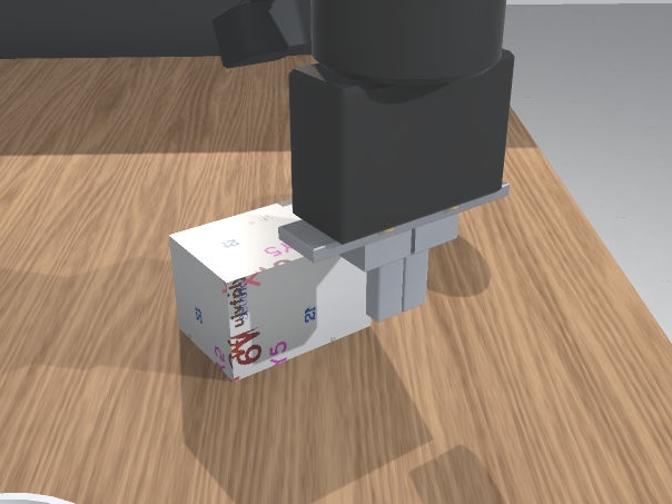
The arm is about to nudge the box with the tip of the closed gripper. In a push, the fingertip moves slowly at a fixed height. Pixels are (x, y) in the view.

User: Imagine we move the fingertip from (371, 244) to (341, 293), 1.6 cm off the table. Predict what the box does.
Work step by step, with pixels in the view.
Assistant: In the view, it goes mostly down.
The center of mass is at (272, 281). Projected to the push's height, it's at (273, 299).
The push's line passes right of the center of mass.
Pushing down, right of the center of mass, turns it clockwise.
Answer: It slides, and turns clockwise by about 10° (seen from above).
